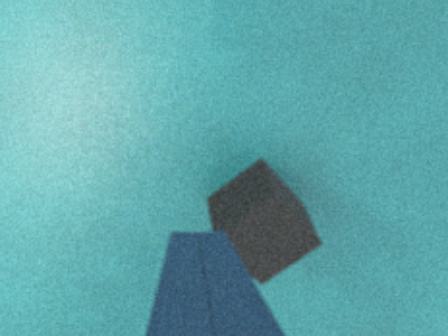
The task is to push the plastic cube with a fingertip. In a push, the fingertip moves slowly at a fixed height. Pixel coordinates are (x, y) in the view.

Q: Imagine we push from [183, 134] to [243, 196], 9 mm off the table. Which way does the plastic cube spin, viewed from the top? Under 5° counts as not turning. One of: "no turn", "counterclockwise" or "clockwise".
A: no turn
